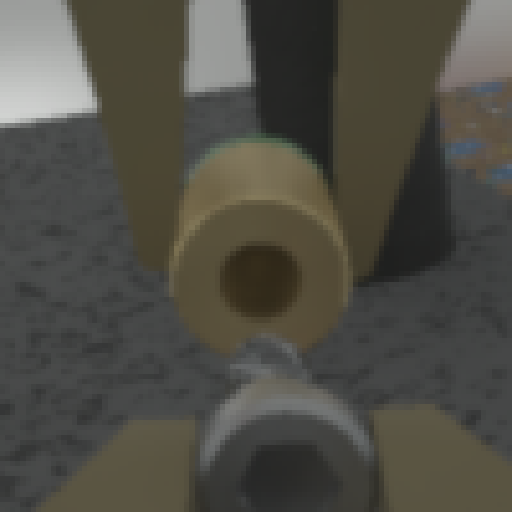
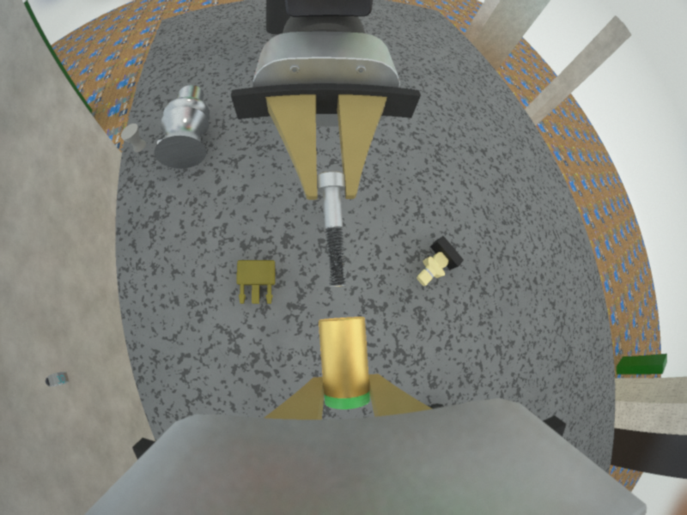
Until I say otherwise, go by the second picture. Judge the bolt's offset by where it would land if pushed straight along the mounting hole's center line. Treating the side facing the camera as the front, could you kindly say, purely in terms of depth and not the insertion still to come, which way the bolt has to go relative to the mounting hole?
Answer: Toward the front
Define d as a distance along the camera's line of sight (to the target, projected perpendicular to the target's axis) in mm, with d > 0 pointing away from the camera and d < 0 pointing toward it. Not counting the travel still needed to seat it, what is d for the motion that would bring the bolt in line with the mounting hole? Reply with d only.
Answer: -5.6
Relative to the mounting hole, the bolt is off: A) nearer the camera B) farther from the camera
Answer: B
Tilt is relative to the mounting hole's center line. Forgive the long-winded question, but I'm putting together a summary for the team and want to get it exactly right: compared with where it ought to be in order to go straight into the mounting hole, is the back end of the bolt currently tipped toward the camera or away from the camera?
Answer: Toward
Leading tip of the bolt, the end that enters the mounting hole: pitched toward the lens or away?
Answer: Away
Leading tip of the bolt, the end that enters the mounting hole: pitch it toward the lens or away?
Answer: Toward the lens
